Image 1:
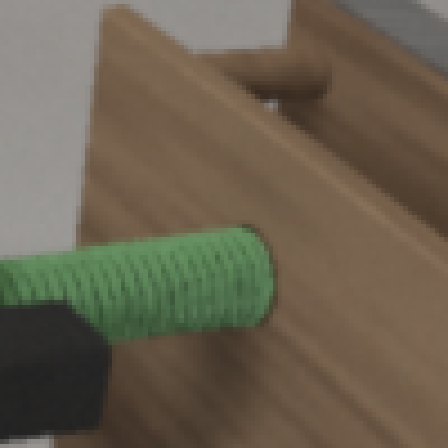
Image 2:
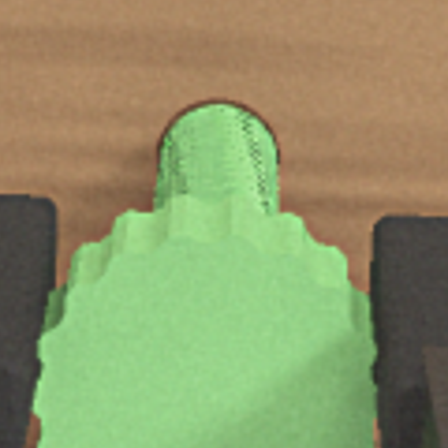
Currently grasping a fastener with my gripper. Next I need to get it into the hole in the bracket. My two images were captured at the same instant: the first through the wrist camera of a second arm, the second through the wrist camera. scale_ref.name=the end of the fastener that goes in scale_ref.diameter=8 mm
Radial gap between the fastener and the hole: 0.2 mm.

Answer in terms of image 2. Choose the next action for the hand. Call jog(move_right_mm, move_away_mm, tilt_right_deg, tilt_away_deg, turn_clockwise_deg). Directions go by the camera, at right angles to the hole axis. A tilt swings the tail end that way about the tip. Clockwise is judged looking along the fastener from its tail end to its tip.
jog(0.0, 0.0, 0, 0, 0)
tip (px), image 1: [248, 275]
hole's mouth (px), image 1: [249, 275]
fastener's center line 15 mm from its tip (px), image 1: [85, 297]
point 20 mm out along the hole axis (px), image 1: [29, 305]
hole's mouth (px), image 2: [217, 157]
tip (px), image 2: [218, 158]
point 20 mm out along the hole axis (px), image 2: [210, 285]
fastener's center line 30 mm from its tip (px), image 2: [208, 362]
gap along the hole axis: 0 mm
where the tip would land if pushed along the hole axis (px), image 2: [218, 157]
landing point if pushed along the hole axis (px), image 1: [250, 275]
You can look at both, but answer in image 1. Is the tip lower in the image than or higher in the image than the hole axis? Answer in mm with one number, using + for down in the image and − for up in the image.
0
